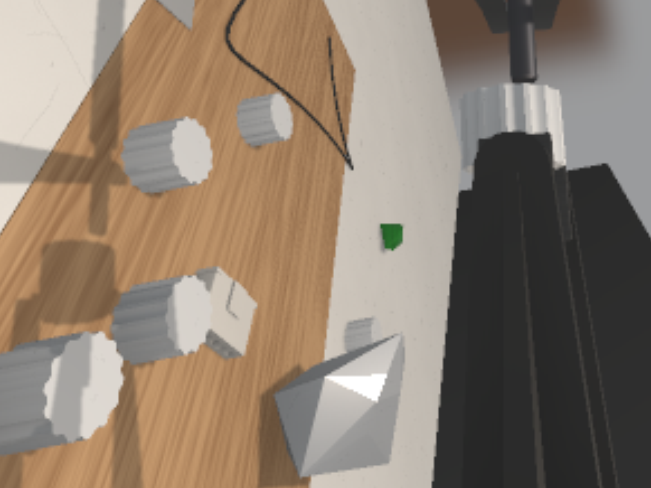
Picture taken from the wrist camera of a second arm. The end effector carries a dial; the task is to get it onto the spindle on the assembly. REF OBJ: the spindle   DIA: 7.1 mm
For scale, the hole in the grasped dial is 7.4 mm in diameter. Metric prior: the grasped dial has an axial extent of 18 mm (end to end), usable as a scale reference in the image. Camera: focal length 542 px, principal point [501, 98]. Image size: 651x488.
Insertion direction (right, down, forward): [-0.04, -0.96, 0.29]
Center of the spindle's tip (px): [524, 81]
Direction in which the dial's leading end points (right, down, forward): [-0.05, -0.96, 0.26]
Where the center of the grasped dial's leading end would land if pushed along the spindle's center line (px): [509, 76]
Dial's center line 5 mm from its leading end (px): [511, 116]
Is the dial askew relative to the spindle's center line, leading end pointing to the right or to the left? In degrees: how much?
Left, 1°
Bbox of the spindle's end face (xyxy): [512, 77, 536, 85]
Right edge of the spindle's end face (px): [536, 80]
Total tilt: 2°
